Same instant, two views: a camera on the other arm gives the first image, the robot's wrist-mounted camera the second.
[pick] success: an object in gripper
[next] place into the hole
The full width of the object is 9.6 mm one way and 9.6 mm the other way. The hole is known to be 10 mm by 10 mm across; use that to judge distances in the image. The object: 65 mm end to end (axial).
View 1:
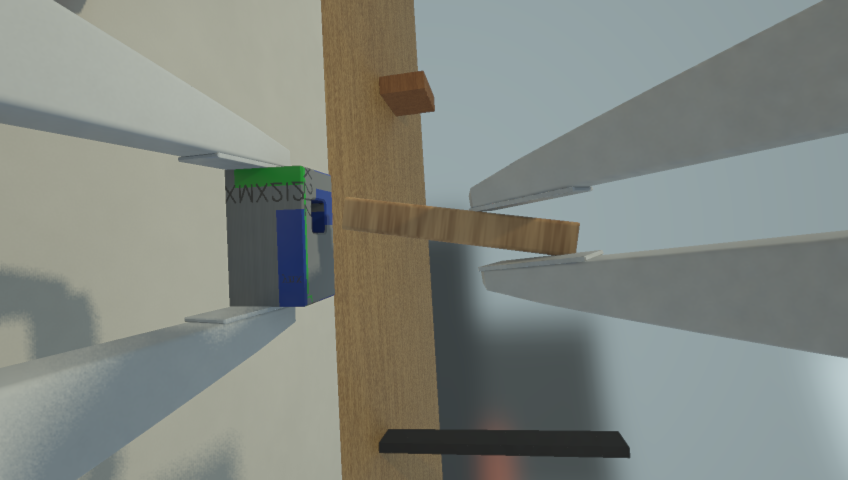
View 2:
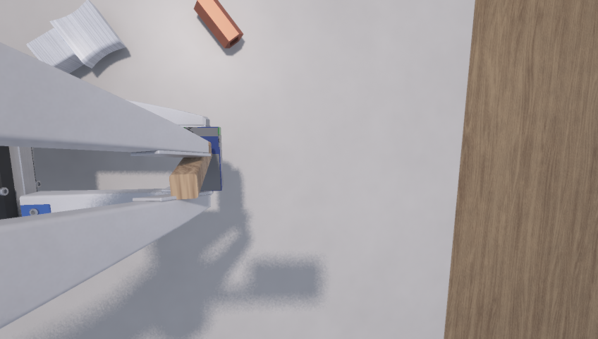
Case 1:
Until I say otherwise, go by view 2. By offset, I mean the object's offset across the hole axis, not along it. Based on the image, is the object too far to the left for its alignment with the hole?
No
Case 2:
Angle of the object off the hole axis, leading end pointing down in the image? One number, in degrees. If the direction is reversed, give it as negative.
-8
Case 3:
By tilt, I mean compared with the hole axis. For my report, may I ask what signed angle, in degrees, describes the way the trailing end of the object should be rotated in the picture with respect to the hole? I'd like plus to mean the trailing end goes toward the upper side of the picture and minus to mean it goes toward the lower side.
+8°
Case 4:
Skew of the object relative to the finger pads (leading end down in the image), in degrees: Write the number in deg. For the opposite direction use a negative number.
-16
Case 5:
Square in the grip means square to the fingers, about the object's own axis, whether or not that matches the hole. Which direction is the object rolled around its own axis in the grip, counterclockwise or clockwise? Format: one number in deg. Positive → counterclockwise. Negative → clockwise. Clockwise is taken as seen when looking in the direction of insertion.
0
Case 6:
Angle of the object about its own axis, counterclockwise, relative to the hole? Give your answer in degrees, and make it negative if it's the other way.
0
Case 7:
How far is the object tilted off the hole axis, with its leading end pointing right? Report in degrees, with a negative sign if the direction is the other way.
0
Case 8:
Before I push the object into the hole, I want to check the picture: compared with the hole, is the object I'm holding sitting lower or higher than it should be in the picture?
higher
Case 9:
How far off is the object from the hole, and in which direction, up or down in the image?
1 mm up
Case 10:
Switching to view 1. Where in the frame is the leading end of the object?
(349, 213)
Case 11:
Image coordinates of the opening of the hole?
(319, 216)
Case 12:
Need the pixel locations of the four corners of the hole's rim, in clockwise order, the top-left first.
(311, 198), (325, 201), (326, 233), (312, 233)
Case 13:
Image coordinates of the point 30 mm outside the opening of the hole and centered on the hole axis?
(417, 212)
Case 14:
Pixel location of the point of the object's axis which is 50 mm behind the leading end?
(518, 233)
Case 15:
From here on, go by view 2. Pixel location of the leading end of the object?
(202, 150)
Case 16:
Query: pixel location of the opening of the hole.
(201, 150)
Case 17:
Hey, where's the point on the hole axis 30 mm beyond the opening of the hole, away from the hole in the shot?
(194, 153)
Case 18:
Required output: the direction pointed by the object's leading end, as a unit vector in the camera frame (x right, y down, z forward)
[-0.20, -0.27, 0.94]
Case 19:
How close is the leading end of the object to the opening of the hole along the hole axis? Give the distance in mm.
9 mm
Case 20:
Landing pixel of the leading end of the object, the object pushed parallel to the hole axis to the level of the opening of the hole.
(204, 149)
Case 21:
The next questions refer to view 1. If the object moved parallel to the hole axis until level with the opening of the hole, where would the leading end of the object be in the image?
(321, 214)
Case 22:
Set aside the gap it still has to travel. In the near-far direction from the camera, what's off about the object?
It's too far from the camera.
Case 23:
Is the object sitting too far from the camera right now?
Yes
